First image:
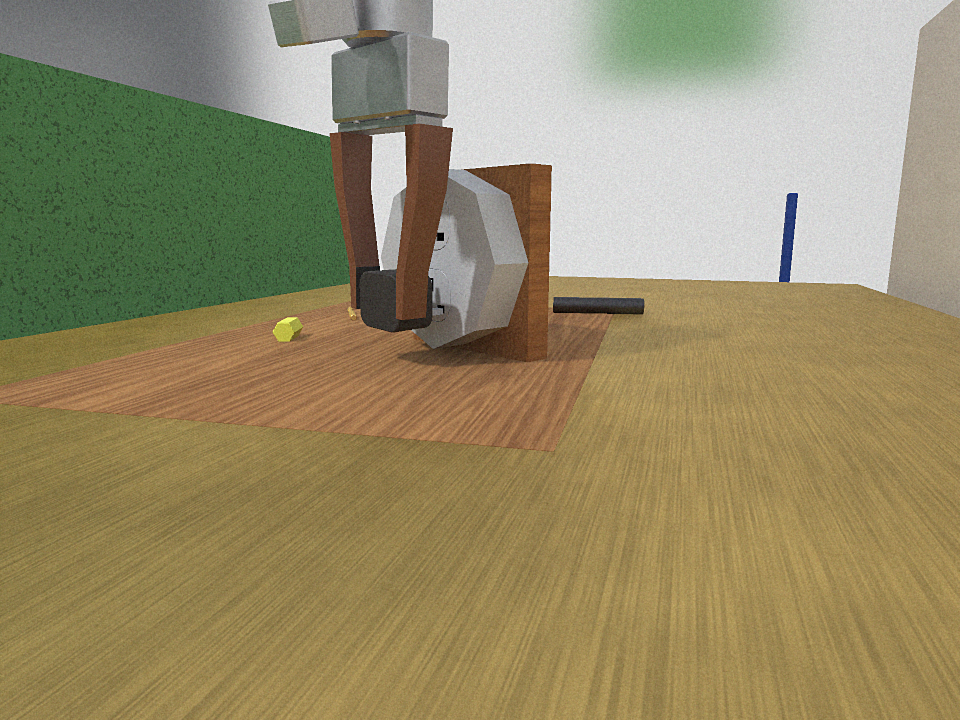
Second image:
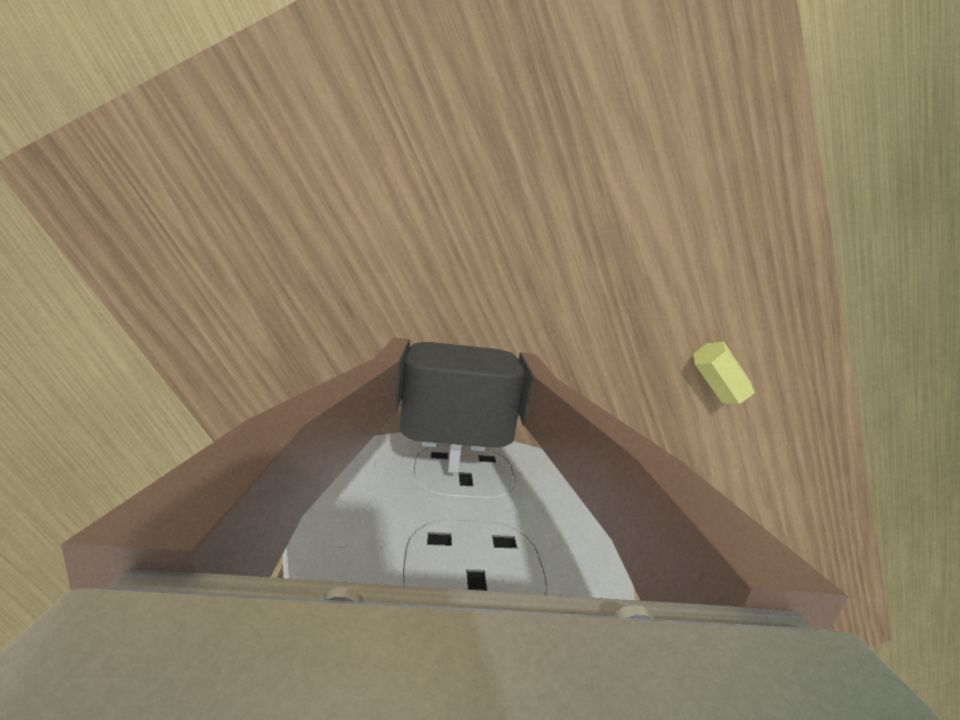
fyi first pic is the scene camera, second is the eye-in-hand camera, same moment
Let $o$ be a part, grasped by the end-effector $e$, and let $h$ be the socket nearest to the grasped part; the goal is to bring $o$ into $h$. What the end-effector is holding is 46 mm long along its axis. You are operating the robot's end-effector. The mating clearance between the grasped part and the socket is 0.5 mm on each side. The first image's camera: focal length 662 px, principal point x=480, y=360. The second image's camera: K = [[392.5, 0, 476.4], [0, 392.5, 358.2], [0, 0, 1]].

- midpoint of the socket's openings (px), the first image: x=431, y=294
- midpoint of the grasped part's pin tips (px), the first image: x=430, y=295
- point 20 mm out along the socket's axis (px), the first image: x=409, y=296
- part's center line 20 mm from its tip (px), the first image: x=408, y=298
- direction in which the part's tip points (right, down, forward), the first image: [0.72, -0.15, 0.67]
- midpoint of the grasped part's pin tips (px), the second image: x=453, y=458
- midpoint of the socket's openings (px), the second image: x=464, y=468
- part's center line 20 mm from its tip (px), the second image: x=458, y=415
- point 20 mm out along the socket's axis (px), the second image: x=470, y=427
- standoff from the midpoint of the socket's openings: 4.8 mm
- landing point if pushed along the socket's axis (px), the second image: x=451, y=468
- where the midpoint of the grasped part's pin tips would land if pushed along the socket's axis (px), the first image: x=435, y=295
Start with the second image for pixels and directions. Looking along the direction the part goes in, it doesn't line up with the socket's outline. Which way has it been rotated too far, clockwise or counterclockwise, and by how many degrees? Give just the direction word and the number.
clockwise 2
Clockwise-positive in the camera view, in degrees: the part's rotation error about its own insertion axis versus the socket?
2°
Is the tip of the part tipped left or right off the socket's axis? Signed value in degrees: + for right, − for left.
1
